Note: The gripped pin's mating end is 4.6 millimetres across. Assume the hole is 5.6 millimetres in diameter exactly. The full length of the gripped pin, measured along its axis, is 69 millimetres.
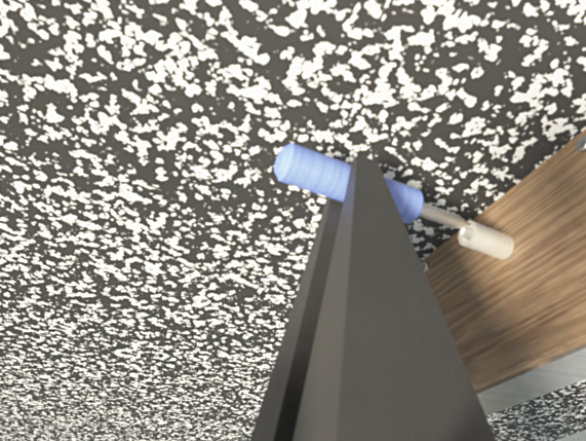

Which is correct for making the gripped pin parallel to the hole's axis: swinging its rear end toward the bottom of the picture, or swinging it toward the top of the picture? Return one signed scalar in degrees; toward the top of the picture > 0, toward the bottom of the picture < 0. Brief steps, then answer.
Leading end at [472, 227]
50 mm back along its center line: [339, 180]
If it were straight, that would be at [339, 176]
The difference has a component of 3.9 px toward the bottom of the picture
At about 3.35 px/mm, that's 3.9 / 3.35 = 1.2 mm
Its rear end leans asin(1.2 / 50) = 1° that way, so its leading end points toward the top of the picture
Answer: 1
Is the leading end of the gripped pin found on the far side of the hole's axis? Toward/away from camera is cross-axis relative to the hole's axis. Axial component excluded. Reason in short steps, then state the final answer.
Leading end at [472, 227], hole at [466, 233]
Gap along the axis ≈ 0.2 mm
Pushed straight in, it lands at [472, 227]
Its miss has a component of 3.3 px to the near side
Scale that way ≈ 1.75 px/mm
Offset = 3.3 / 1.75 = 1.9 mm
Answer: no
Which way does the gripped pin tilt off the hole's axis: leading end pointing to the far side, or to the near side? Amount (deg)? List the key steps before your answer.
Leading end at [472, 227]
50 mm back along its center line: [339, 180]
If it were straight, that would be at [339, 176]
The difference has a component of 1.4 px to the near side
At about 1.07 px/mm, that's 1.4 / 1.07 = 1.3 mm
Its rear end leans asin(1.3 / 50) = 1° that way, so its leading end points to the far side
Answer: far side, 1°
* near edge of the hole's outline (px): [471, 234]
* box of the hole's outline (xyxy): [461, 225, 472, 240]
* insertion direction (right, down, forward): [0.88, 0.33, 0.34]
